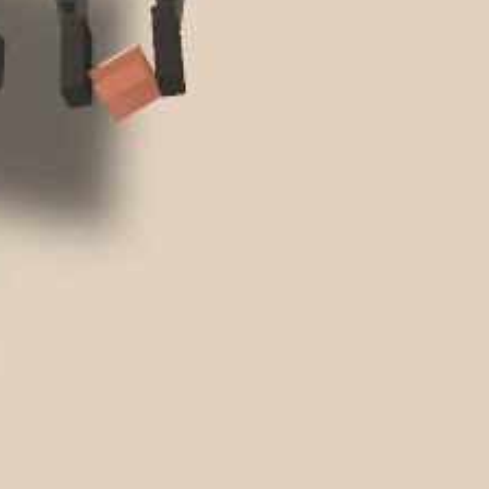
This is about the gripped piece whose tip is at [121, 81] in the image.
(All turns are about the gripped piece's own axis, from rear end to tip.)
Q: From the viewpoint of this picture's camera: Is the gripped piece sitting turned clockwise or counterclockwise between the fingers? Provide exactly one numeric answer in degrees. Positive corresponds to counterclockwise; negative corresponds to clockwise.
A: 23.3
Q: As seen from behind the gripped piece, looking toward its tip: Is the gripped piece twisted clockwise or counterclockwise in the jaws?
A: clockwise
